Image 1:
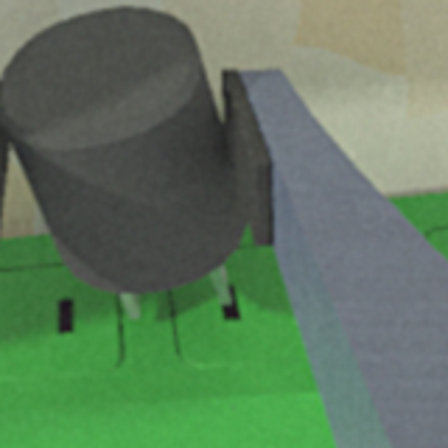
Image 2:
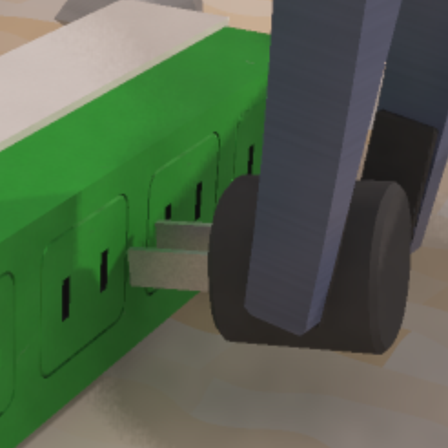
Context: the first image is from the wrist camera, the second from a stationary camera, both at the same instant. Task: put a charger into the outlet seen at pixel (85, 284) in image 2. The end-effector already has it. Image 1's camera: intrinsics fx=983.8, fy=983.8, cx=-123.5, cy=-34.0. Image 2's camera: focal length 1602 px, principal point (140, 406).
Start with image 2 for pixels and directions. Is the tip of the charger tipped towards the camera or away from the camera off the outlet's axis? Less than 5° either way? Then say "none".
none
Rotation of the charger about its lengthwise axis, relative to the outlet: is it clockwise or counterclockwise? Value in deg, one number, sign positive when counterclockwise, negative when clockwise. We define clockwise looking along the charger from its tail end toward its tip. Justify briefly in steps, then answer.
Across its tip, its midline runs from (141, 234) to (143, 269)
Matched to the outlet, that would run from (141, 234) to (143, 269)
So it's rolled about 0°
So: 0
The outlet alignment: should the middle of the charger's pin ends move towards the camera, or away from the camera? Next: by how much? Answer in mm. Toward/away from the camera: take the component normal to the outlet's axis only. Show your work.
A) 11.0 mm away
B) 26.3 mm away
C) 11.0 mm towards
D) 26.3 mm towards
Image 2: tip at (142, 252), outlet at (85, 284)
Image 1: tip at (178, 295), outlet at (275, 298)
Let g be the gap along the axis, d the offset away from image 2's camera, and s the offset downward in image 2
s ≈ -7.4 mm
In image 2 it looks 8.0 mm out along the axis: 0.9 g + 0.43 d + 0.01 s = 8.0
In image 1 it looks -13.0 mm across the axis (right is positive): -0.93 d + 0.37 s = -13.0
Solving: g = 3.7 mm, d = 11.0 mm
So: C
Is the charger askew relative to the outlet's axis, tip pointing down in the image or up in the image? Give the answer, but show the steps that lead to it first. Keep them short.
Tip at (142, 252)
30 mm back along its center line: (316, 264)
If it were straight, that would be at (309, 292)
The difference has a component of 29.8 px up in the image
At about 6.29 px/mm, that's 29.8 / 6.29 = 4.7 mm
Its tail end leans asin(4.7 / 30) = 9° that way, so its tip points down in the image
So: Down
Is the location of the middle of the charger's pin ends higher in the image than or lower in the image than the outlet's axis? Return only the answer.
Higher
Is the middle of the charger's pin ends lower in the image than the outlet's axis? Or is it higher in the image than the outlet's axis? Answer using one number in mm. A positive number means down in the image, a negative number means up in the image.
-7.4
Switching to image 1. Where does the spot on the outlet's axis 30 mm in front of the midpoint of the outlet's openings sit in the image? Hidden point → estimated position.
(249, 123)
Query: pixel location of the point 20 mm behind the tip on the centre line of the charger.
(141, 196)
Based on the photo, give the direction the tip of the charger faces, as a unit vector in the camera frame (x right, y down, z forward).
[0.38, 0.81, 0.44]
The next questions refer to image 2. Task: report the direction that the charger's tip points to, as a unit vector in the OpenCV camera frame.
[-0.93, -0.10, 0.35]
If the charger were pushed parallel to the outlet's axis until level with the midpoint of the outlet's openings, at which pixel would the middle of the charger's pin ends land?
(123, 247)
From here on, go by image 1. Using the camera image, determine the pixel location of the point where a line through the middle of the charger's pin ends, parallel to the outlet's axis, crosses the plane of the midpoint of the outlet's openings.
(181, 314)
